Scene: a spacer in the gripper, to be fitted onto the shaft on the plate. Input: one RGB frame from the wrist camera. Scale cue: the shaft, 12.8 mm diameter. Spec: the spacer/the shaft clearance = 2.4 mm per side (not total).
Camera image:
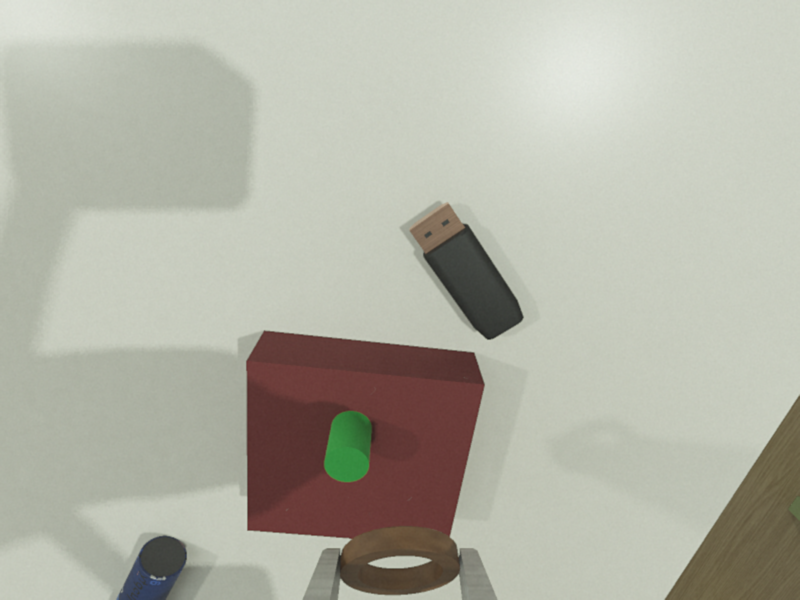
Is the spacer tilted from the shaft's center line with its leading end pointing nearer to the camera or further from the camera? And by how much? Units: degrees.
nearer, 16.9°

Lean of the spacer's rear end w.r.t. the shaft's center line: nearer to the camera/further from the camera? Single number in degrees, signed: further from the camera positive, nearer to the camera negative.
16.9

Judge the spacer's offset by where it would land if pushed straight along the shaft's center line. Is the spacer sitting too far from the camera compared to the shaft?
No

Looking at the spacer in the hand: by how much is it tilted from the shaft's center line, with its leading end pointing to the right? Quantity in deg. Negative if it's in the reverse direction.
-3.1

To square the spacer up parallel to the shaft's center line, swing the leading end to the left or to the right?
right

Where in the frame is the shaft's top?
[346, 464]

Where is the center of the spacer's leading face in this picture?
[399, 551]

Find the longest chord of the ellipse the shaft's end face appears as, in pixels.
45 px

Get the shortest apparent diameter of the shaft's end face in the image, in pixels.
35 px

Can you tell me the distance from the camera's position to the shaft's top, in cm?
14.1 cm

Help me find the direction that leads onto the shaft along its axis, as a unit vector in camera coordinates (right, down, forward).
[-0.01, -0.39, 0.92]

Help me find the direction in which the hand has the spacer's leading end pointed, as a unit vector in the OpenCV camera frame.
[-0.04, -0.64, 0.77]

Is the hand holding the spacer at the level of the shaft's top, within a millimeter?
no

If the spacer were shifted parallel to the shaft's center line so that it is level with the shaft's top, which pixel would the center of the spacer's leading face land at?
[398, 443]

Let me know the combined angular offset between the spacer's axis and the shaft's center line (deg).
17.1°
